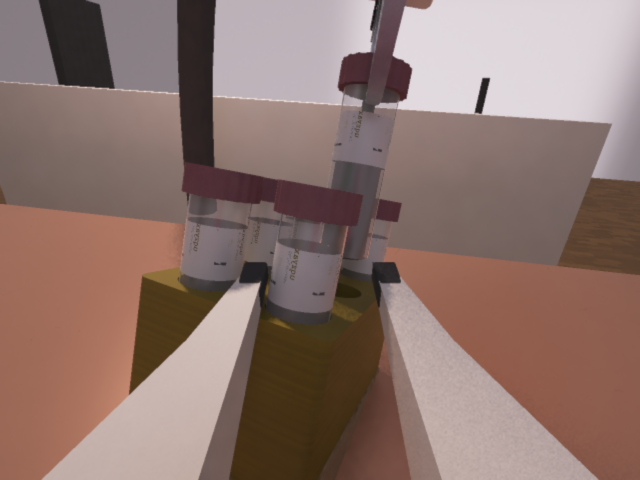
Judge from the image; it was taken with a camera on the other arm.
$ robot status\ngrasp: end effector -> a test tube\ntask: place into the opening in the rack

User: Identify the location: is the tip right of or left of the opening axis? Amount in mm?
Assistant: 0.6 mm left
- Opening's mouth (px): [336, 288]
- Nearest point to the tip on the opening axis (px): [343, 253]
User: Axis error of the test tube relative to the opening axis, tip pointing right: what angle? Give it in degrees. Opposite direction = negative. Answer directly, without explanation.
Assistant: 0
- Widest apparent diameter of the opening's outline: 52 px
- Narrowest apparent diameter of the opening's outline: 14 px
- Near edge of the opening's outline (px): [334, 296]
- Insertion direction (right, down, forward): [-0.18, 0.97, 0.14]
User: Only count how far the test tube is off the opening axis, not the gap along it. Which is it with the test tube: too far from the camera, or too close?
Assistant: Too close to the camera, 3.1 mm.
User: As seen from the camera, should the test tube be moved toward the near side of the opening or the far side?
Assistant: far
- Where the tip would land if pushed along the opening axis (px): [334, 290]
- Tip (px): [341, 253]
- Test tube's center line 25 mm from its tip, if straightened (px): [351, 204]
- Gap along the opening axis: 19.3 mm
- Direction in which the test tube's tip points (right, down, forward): [-0.17, 0.97, 0.16]
